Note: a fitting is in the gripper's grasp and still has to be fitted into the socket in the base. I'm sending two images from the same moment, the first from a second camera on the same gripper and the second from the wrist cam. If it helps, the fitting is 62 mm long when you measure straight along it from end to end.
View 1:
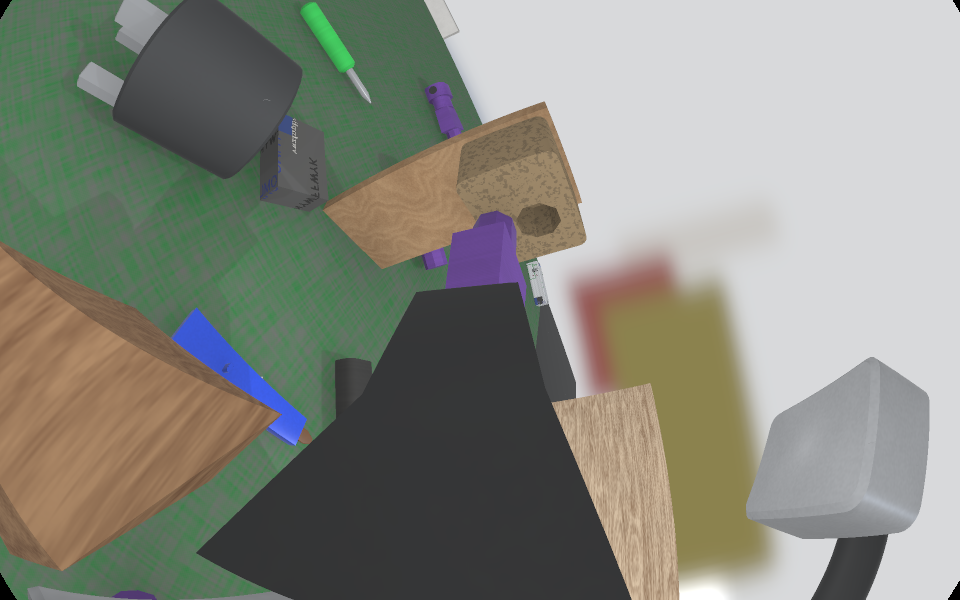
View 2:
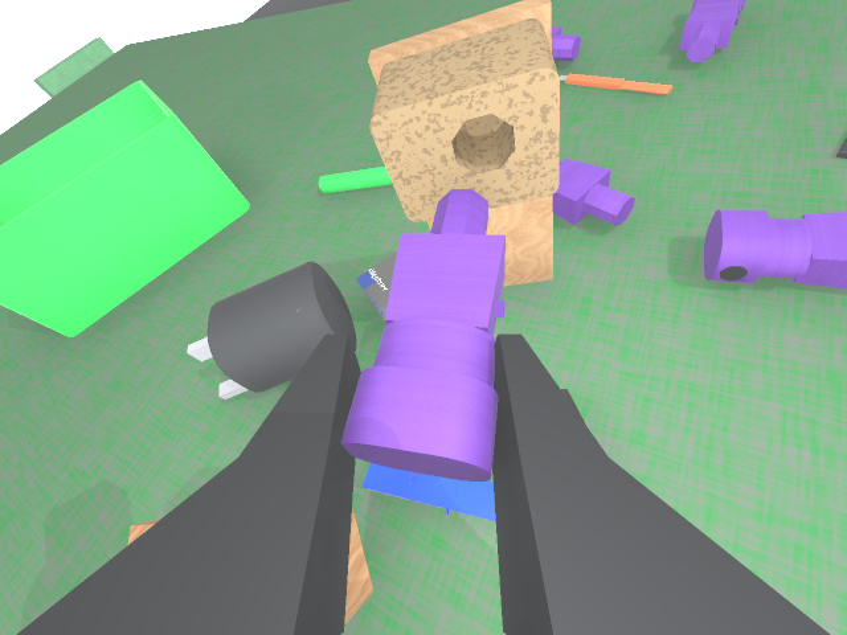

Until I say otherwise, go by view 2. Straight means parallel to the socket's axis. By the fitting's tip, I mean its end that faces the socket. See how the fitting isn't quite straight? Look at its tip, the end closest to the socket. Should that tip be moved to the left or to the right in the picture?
Left
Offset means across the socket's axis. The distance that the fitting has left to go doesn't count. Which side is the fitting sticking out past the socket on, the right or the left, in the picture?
left
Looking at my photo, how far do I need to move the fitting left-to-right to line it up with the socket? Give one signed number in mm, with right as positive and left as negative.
+5 mm
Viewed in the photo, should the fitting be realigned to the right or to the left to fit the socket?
Right
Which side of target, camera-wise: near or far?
Far.
